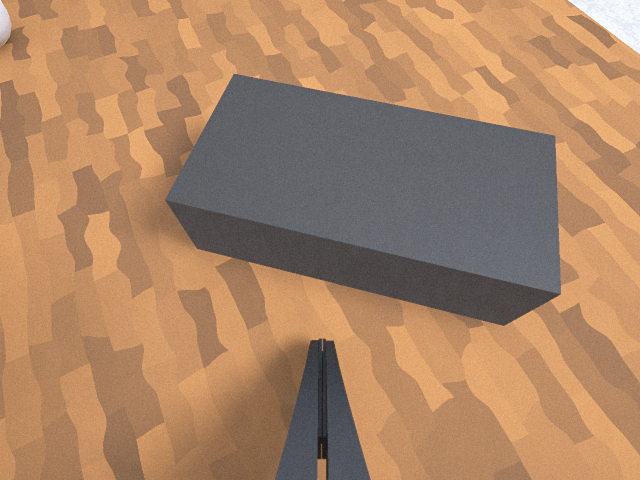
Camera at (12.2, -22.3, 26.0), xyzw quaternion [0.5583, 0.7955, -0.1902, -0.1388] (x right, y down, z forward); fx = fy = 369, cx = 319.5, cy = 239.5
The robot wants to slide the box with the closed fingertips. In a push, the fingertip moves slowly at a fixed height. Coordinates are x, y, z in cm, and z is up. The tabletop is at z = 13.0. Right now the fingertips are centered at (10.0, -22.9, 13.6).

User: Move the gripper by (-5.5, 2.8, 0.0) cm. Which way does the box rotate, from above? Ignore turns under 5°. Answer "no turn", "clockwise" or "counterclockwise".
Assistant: counterclockwise

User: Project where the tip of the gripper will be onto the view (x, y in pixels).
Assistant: (439, 234)
